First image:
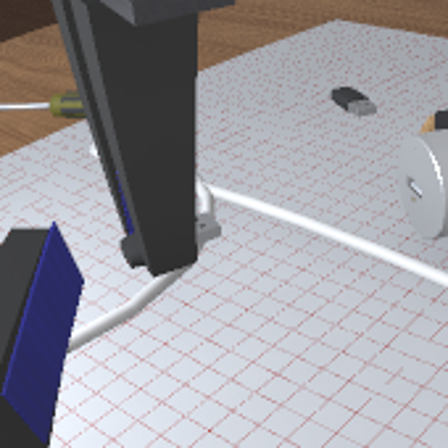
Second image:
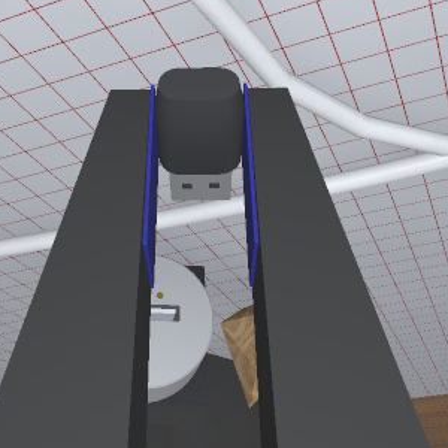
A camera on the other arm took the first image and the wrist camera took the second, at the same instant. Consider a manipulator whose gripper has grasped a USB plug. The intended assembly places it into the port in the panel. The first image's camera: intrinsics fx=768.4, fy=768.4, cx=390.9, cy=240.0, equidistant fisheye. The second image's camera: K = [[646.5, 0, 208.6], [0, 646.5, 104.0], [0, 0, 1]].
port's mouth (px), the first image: (414, 186)
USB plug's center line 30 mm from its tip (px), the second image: (199, 97)
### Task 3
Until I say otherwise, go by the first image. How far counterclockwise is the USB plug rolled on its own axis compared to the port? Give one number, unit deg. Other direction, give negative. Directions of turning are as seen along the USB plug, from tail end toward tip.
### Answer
-1
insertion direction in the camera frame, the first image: [0.91, -0.21, 0.35]
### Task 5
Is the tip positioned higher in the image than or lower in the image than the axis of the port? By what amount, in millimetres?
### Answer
higher, 2.2 mm
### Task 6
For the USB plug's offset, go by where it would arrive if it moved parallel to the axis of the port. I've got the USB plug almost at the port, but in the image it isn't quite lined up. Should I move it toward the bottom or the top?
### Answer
bottom
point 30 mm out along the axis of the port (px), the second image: (172, 272)
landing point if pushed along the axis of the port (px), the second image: (159, 321)
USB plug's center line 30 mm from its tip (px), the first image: (135, 250)
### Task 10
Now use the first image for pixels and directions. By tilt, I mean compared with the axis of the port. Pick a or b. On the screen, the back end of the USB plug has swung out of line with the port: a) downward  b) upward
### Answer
a
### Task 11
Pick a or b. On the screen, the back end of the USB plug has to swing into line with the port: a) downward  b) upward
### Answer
b
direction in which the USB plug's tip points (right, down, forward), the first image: [0.83, -0.32, 0.47]
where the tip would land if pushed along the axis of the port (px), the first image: (414, 180)
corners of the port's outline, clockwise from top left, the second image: (139, 304), (180, 305), (180, 321), (138, 320)
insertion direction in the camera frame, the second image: [-0.17, 0.60, 0.78]
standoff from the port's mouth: 77.6 mm
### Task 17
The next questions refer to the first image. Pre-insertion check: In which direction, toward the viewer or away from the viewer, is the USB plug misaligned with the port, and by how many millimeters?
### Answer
Toward the viewer, 1.3 mm
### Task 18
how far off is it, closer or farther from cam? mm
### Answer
closer, 1.3 mm
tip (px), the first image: (214, 223)
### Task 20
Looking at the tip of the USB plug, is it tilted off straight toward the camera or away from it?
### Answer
Away
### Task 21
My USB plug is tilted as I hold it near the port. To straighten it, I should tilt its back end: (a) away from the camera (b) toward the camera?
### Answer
a
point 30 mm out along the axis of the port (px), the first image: (341, 202)
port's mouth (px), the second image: (159, 312)
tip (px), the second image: (200, 191)
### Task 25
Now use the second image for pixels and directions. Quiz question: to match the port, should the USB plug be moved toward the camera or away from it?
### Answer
Away from it
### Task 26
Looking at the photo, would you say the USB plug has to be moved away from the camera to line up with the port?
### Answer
Yes
